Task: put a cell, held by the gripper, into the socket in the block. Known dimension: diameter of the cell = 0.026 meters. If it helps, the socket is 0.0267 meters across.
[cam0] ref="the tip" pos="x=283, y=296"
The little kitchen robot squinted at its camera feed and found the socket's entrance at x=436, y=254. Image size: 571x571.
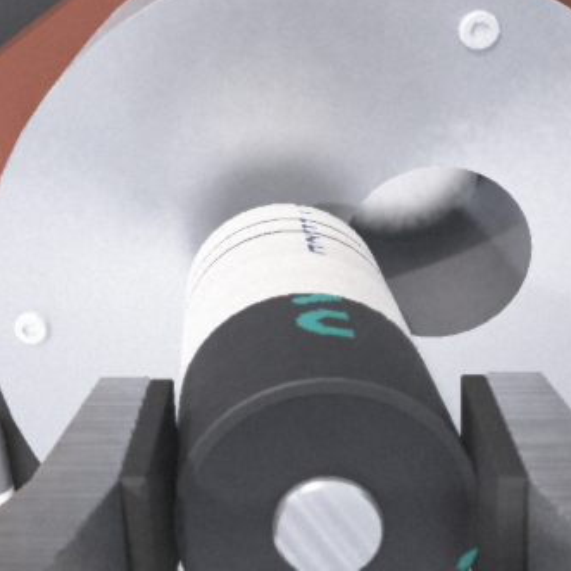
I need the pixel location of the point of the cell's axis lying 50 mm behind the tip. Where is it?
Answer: x=327, y=523
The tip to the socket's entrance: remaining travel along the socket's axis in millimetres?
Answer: 12.1 mm
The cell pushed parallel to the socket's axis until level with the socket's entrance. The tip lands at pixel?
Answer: x=281, y=258
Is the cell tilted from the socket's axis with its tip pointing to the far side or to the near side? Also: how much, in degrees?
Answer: Far side, 4.2 degrees
